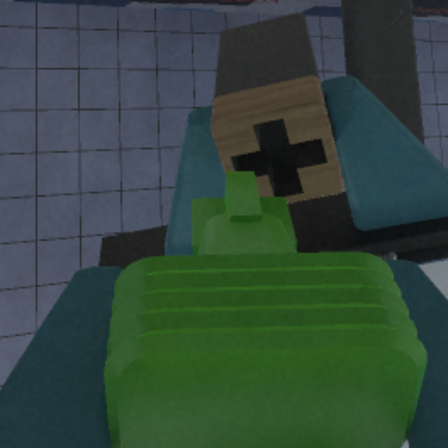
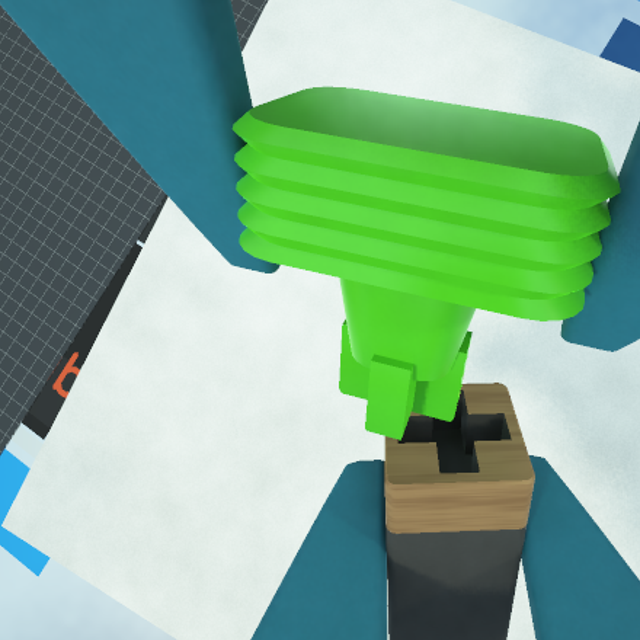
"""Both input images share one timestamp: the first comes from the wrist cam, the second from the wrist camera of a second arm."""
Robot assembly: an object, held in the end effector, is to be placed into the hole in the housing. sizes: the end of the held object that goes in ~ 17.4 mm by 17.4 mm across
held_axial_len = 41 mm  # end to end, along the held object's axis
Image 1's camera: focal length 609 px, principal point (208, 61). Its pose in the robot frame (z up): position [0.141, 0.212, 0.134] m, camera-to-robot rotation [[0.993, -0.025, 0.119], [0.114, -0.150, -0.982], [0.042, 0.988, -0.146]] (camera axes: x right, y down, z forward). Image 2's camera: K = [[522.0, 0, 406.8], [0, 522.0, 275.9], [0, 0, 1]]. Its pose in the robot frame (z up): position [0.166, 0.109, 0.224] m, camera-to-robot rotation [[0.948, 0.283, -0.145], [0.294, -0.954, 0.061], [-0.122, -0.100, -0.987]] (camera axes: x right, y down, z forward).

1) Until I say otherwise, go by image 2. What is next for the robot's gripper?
Tilt the object's back end 6° to the left, pivoting on its tip. Turn it 17° anticlockwise, as seen from its back end. Move the object 8.5 mm to the right and 3.2 mm further from the camera. Then guide it straight in.
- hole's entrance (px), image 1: (278, 159)
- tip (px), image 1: (238, 208)
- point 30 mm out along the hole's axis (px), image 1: (287, 275)
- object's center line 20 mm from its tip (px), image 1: (249, 290)
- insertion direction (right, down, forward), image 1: [0.06, -0.44, 0.90]
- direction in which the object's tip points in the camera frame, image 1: [-0.04, -0.43, 0.90]
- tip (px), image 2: (399, 396)
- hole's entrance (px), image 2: (452, 427)
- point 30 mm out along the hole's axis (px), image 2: (462, 265)
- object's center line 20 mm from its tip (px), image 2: (413, 282)
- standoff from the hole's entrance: 9.2 mm
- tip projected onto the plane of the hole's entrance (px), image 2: (399, 440)
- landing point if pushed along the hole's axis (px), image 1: (238, 178)
